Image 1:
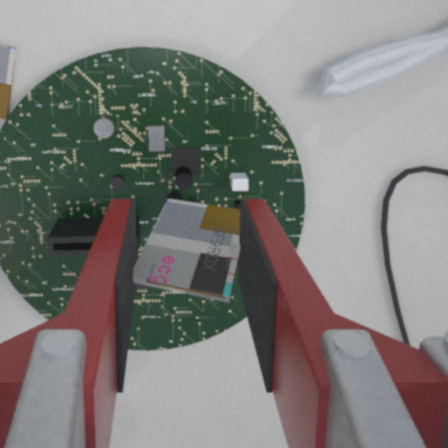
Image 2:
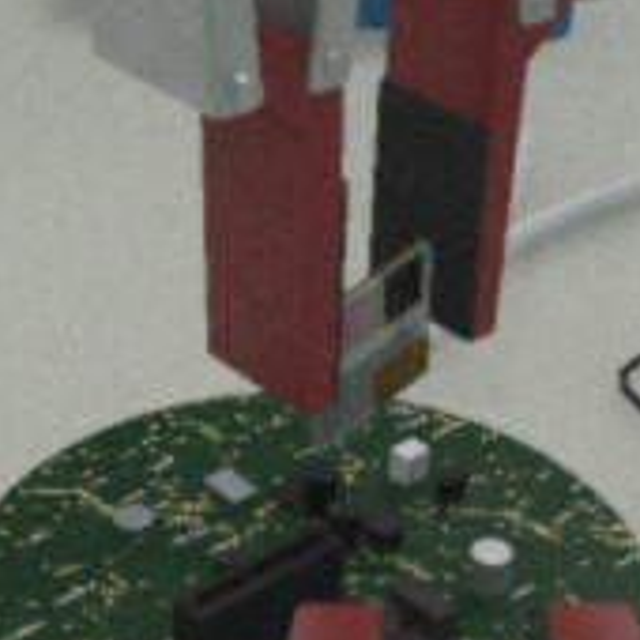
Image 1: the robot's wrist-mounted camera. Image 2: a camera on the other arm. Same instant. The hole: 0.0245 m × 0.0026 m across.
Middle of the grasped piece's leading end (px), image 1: [207, 207]
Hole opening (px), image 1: [92, 246]
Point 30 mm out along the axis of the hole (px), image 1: [72, 306]
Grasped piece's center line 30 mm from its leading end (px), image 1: [180, 283]
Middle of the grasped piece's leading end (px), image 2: [369, 409]
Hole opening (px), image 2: [260, 568]
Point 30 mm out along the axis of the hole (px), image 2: [265, 393]
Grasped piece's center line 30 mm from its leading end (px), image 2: [367, 291]
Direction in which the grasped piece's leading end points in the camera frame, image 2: [0.01, 0.67, 0.75]
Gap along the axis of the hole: 5.1 mm
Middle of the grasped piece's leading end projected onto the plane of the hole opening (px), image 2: [367, 436]
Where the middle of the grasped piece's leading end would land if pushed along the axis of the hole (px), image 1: [205, 200]
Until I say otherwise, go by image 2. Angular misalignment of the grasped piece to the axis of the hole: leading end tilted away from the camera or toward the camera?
Away
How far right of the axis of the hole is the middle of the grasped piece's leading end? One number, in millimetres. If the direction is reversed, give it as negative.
15.5
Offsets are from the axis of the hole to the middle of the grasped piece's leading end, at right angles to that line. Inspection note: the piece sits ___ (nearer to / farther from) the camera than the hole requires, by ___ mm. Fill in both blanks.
Farther from, 35.1 mm
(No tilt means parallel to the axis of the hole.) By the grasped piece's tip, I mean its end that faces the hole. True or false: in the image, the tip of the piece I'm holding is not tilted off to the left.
True
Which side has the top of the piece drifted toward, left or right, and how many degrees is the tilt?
Left, 3.2°
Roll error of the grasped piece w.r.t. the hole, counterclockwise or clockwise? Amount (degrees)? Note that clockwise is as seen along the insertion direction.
Clockwise, 1.3°
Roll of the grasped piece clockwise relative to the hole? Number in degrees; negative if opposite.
1.3
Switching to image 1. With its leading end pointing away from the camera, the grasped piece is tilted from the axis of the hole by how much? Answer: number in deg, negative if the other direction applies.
-15.3
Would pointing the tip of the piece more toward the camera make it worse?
Yes
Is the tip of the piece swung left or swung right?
It's swung right.
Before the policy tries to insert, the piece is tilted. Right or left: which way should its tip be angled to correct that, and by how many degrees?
Left, 15.2 degrees
